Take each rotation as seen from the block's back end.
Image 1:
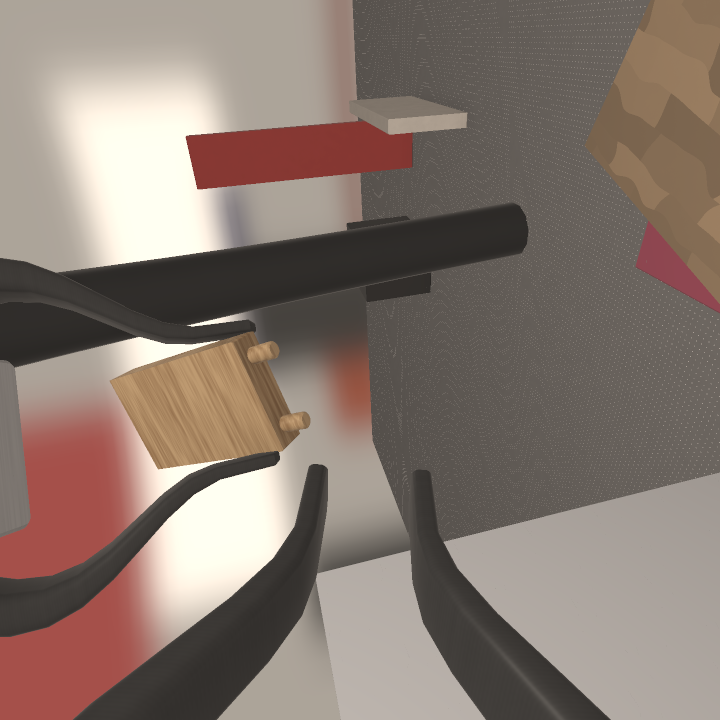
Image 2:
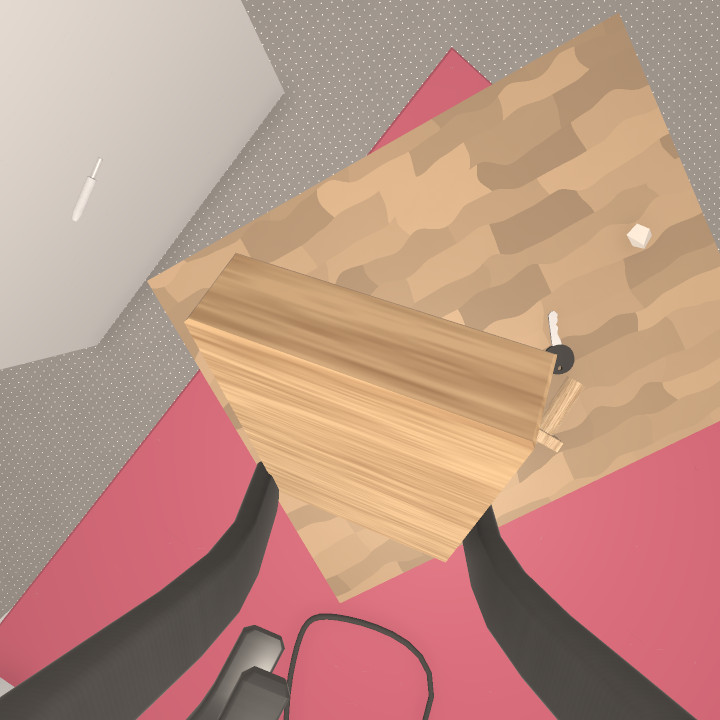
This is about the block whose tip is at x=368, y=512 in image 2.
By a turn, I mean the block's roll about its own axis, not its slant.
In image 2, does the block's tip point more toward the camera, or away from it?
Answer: Away

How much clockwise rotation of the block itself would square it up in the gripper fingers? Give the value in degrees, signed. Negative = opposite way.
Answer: -19

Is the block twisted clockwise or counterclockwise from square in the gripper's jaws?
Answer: Clockwise
